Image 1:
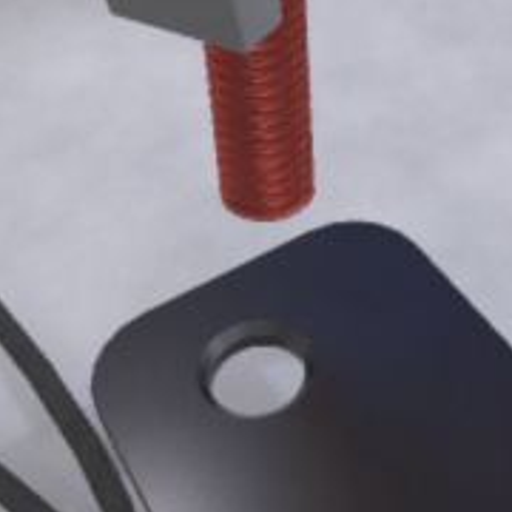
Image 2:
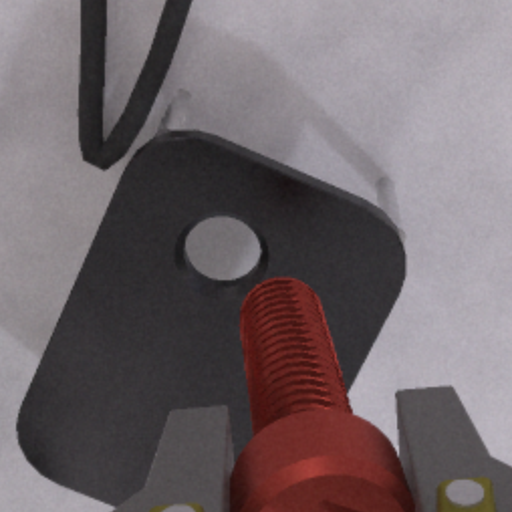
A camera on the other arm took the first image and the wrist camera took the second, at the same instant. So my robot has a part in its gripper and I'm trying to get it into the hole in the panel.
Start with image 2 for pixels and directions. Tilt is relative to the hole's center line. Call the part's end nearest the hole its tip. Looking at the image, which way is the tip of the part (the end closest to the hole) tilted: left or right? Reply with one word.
left

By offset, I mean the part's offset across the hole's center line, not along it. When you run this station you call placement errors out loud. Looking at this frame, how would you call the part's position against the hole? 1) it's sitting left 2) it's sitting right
2

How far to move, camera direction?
4.3 mm away from the camera.

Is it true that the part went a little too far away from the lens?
No
